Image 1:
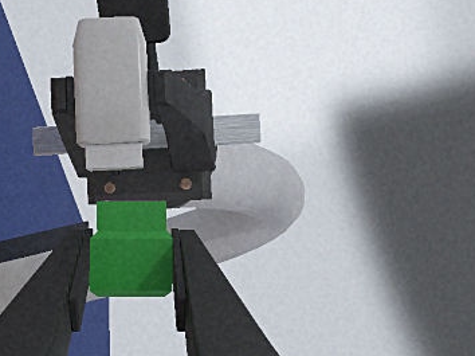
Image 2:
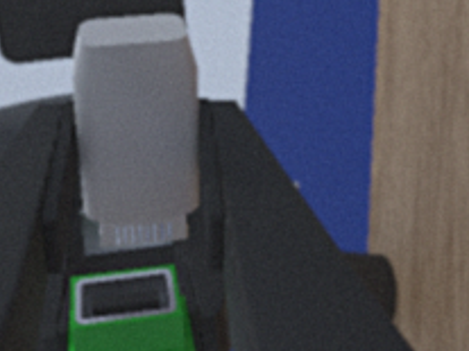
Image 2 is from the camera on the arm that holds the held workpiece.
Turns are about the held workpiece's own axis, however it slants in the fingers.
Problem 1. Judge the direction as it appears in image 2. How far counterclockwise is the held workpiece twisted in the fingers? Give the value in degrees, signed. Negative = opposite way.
6.2
